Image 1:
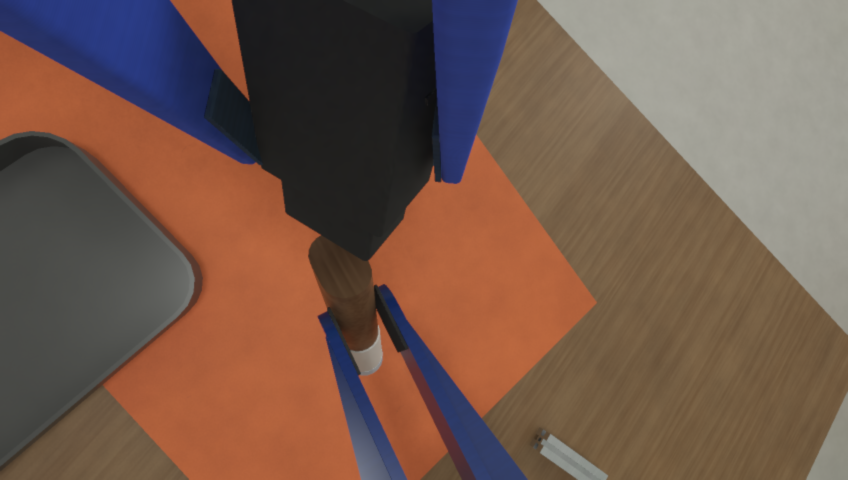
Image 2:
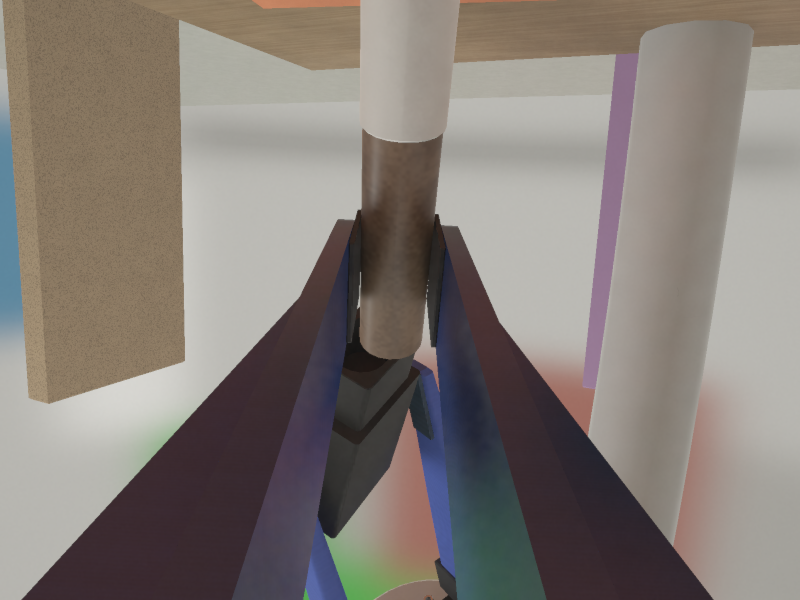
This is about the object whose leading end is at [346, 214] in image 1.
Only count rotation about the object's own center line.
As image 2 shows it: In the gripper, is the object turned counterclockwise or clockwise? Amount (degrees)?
22.9° counterclockwise
